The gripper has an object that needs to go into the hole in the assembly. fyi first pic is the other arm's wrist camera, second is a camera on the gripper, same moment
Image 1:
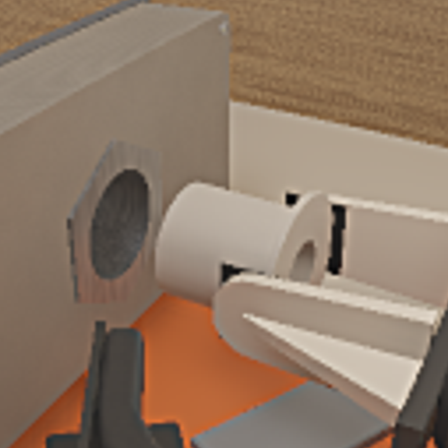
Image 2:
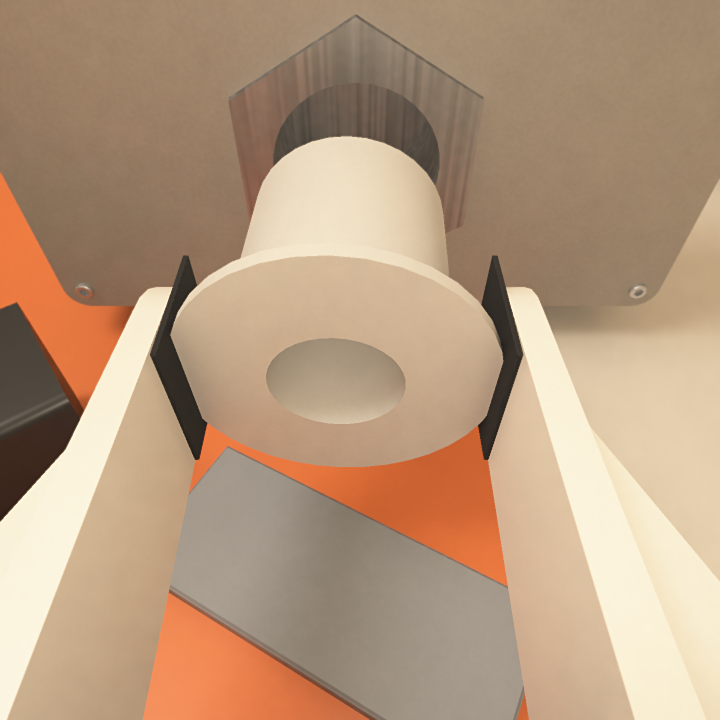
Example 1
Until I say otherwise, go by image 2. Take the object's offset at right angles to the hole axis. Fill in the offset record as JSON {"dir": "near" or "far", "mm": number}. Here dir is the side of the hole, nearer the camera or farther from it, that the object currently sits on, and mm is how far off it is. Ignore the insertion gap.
{"dir": "near", "mm": 1.7}
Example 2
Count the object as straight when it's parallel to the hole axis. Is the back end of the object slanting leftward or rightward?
It slants leftward.
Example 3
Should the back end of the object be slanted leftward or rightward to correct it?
It should be slanted rightward.
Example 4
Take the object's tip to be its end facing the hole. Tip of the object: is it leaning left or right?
Right.
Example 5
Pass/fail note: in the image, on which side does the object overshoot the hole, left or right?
Left
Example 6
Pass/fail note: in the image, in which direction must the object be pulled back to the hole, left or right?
Right
